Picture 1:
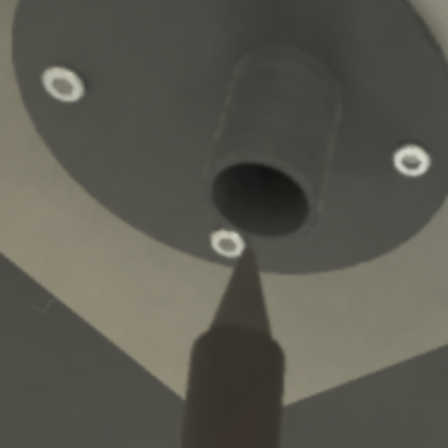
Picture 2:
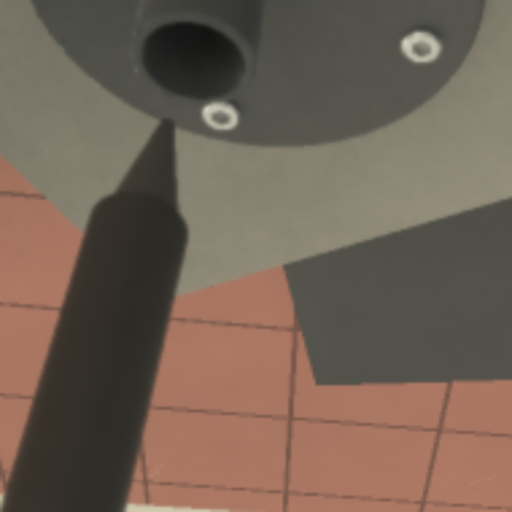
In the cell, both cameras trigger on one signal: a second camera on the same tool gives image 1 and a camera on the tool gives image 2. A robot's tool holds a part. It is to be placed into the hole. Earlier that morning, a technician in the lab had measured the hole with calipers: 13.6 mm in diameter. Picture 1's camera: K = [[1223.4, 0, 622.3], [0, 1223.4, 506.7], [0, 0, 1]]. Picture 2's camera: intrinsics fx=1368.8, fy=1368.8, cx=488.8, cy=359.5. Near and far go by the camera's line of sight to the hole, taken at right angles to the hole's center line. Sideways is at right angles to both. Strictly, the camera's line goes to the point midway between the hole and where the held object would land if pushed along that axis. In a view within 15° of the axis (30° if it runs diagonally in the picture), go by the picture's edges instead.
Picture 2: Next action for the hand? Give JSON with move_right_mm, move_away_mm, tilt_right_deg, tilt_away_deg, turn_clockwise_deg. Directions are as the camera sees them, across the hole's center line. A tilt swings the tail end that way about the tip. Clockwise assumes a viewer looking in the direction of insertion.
{"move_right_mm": 1.8, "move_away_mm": 0.4, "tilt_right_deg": 3, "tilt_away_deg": 6, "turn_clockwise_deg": 0}
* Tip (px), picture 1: (248, 252)
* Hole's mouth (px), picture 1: (260, 201)
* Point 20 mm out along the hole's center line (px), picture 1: (235, 301)
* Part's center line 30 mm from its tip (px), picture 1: (233, 419)
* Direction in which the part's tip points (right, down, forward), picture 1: [-0.12, -0.80, 0.59]
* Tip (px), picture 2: (167, 123)
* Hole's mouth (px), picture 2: (193, 61)
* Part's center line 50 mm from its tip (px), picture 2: (85, 429)
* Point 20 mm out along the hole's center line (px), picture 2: (173, 172)
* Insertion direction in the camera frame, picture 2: [0.00, -0.82, 0.58]
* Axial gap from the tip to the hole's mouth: 12 mm
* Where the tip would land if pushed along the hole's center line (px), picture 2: (180, 56)
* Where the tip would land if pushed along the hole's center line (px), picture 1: (263, 192)
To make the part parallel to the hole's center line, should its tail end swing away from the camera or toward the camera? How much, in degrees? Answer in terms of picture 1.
Away, 4°
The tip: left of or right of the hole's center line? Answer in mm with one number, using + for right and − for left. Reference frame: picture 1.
0
